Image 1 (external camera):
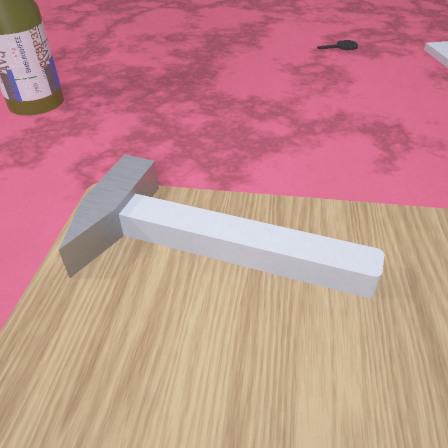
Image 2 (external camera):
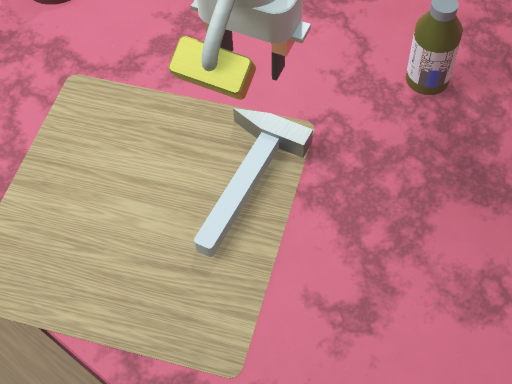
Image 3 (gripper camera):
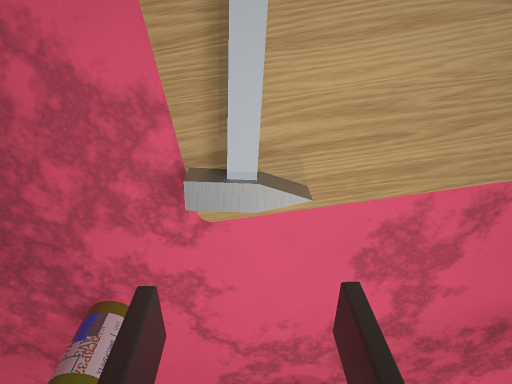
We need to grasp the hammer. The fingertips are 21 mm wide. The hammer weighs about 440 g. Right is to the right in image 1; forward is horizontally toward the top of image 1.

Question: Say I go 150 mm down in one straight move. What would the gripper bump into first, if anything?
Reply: Nothing
